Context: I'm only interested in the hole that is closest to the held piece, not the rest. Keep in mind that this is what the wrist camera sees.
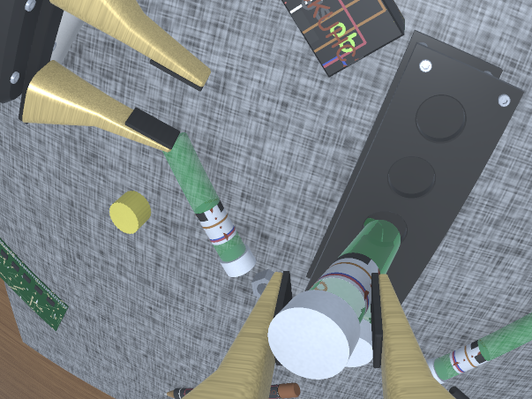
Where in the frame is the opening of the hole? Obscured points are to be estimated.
(384, 230)

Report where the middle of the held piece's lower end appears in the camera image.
(381, 238)

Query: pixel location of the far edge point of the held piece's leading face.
(378, 254)

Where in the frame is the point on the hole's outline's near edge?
(386, 211)

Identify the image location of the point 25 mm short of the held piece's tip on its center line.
(365, 261)

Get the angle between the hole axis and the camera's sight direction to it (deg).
34

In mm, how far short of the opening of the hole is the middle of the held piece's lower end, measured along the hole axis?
9 mm

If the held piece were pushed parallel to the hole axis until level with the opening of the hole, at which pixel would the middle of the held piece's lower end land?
(382, 225)

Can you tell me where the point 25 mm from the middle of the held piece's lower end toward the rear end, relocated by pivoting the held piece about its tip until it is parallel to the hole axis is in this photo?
(376, 281)

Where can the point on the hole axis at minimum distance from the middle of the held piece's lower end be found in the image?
(383, 243)

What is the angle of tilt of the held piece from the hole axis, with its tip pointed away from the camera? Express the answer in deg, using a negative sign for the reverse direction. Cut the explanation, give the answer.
16

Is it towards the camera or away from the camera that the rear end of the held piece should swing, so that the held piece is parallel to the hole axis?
away

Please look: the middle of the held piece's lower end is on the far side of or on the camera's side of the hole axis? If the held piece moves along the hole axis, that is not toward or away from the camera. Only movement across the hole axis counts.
camera's side

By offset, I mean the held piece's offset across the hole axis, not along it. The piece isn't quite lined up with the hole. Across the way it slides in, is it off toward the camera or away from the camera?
toward

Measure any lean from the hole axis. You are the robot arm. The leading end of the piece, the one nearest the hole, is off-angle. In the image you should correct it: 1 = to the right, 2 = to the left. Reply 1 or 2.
2

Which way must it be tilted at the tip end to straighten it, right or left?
left
